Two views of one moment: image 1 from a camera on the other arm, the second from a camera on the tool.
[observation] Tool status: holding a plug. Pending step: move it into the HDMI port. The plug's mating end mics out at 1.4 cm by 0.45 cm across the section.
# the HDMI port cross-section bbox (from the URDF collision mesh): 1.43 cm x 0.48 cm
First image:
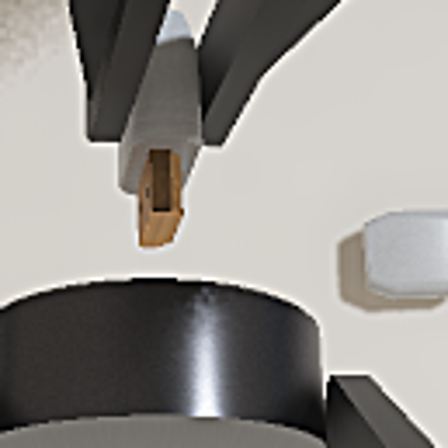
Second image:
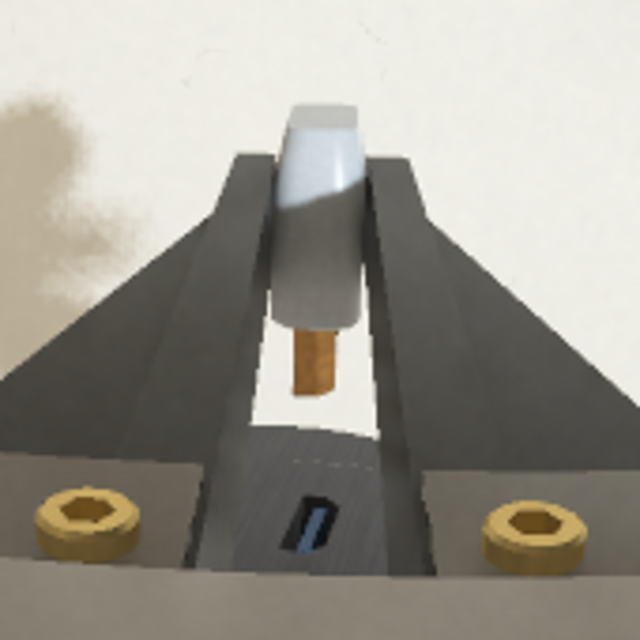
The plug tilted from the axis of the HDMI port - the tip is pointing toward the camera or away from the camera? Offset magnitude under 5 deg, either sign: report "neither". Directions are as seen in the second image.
neither
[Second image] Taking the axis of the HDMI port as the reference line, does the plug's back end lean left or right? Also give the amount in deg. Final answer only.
left, 1.4 deg
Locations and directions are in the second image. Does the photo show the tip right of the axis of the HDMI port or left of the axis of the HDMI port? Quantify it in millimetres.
left, 0.6 mm
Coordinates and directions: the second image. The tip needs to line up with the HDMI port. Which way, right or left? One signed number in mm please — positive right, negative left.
+0.6
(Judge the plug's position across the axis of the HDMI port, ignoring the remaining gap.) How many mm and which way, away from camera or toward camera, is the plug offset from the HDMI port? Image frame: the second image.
7.5 mm away from the camera.
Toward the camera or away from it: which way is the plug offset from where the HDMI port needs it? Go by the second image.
Away
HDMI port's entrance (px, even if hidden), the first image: x=177, y=321
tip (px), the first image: x=161, y=230
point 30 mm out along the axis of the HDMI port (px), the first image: x=172, y=110
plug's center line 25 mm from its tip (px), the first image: x=155, y=68
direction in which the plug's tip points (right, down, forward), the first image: [0.03, 0.97, -0.25]
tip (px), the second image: x=315, y=374
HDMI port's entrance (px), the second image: x=312, y=523
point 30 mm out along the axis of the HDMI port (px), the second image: x=326, y=271
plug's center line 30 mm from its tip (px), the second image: x=323, y=118
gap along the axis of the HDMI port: 15.5 mm
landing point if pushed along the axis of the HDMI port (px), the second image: x=309, y=494
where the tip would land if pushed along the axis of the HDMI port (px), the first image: x=163, y=339
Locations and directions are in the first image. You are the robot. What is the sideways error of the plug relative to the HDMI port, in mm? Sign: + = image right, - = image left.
-1.9 mm
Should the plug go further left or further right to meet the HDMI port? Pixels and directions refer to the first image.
right
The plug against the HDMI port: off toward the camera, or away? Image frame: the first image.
away
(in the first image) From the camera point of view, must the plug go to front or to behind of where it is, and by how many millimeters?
To front, 7.2 mm
